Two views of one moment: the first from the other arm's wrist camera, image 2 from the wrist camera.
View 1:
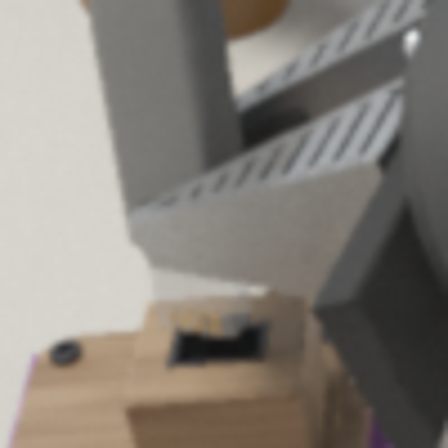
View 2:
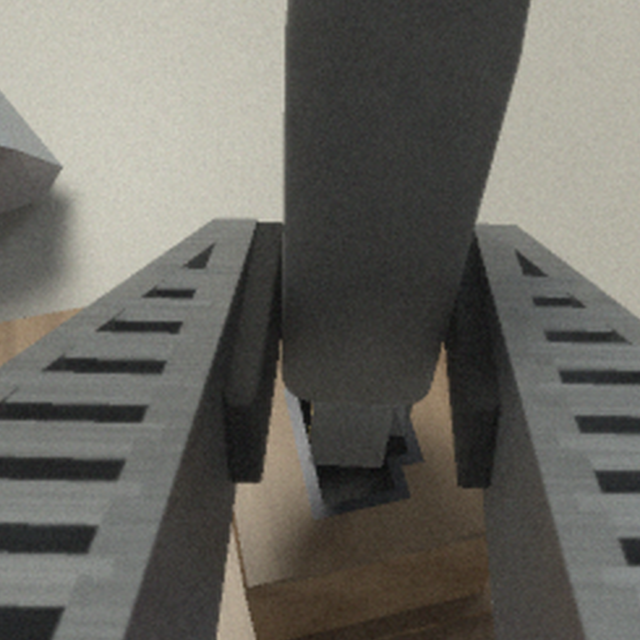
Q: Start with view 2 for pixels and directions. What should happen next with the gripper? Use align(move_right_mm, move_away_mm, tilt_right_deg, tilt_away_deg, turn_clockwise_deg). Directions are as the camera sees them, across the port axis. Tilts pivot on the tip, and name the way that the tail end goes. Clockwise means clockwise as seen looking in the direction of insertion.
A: align(-0.2, -1.1, -4, 2, -15)
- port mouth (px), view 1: (218, 344)
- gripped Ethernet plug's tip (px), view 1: (206, 320)
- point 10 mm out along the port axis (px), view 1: (205, 288)
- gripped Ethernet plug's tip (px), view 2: (346, 410)
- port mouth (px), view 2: (345, 441)
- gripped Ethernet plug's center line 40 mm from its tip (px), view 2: (387, 96)
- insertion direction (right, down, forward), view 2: [-0.01, 0.60, 0.80]
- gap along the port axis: 4.2 mm
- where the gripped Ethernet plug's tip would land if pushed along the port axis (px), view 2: (346, 431)
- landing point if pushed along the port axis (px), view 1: (212, 343)

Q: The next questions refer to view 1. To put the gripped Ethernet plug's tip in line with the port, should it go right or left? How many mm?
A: right, 0.9 mm

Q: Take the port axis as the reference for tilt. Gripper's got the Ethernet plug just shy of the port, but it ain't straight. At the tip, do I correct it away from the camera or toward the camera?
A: Away

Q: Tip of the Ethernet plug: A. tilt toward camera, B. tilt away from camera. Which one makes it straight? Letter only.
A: B
